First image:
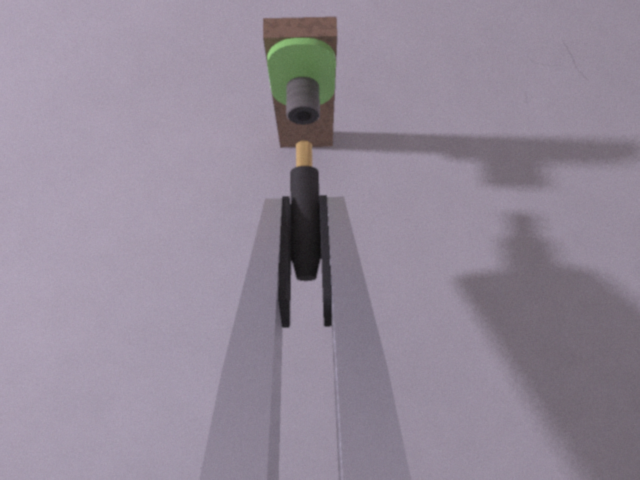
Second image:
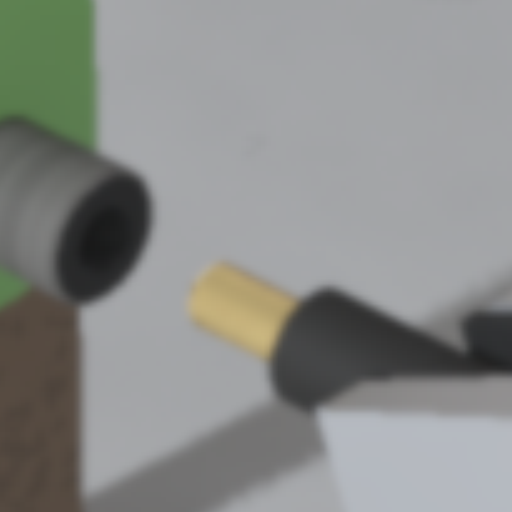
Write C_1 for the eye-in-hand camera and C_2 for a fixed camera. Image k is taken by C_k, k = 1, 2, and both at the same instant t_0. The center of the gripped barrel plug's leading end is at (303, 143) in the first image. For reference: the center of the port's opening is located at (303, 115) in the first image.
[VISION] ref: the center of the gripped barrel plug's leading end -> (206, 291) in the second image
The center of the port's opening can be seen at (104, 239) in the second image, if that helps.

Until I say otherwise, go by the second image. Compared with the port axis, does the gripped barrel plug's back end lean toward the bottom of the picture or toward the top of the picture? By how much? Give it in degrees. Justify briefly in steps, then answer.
Tip at (206, 291)
10 mm back along its center line: (301, 339)
If it were straight, that would be at (301, 339)
The difference has a component of 0.0 px toward the bottom of the picture
At about 13.13 px/mm, that's 0.0 / 13.13 = 0.0 mm
Its back end leans asin(0.0 / 10) = 0° that way
So: 0°
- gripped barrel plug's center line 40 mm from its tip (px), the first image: (306, 255)
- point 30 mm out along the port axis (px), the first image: (304, 194)
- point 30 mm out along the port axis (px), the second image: (389, 385)
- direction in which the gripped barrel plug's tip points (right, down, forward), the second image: [-0.78, -0.36, 0.51]
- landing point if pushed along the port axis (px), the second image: (104, 239)
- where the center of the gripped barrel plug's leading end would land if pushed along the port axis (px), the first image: (303, 116)
